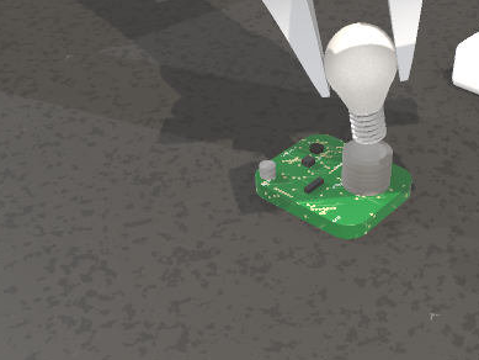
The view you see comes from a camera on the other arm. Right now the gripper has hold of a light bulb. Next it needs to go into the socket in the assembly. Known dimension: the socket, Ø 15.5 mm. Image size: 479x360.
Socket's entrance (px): [367, 151]
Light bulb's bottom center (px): [369, 135]
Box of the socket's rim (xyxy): [348, 141, 386, 162]
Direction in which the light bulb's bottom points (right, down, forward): [0.16, 0.68, 0.72]
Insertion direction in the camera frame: [0.00, 0.68, 0.73]
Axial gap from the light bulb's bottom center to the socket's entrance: 9.4 mm
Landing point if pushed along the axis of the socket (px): [368, 155]
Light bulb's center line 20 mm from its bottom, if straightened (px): [372, 88]
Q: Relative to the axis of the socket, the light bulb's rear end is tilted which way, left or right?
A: Left
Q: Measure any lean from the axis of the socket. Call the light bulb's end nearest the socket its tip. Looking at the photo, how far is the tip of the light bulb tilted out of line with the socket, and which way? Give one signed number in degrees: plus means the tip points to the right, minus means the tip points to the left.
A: 9°
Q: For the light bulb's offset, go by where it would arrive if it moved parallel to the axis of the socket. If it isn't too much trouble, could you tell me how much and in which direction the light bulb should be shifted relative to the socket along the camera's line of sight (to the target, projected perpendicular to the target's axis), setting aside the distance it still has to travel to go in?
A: 2.9 mm away from the camera
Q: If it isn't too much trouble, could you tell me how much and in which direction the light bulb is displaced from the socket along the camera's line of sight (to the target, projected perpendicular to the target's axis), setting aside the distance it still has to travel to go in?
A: 2.9 mm toward the camera
